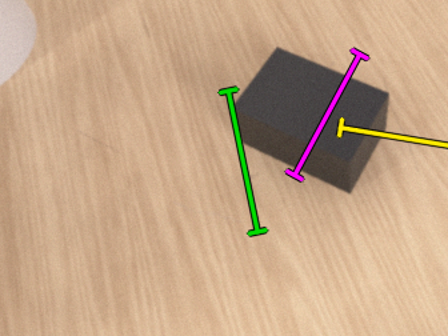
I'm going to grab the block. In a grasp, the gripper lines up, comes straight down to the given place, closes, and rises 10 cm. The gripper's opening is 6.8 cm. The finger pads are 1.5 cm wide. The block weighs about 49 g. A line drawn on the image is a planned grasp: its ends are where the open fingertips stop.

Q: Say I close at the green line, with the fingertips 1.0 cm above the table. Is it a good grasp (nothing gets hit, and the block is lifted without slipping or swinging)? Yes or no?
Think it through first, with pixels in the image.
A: Open fingertips: (228, 90) and (257, 231)
Way in: clear.
The fingers overlap it by 1.9 cm from their tips.
They meet a corner or a slope.
That's too steep for friction to hold.
Answer: No
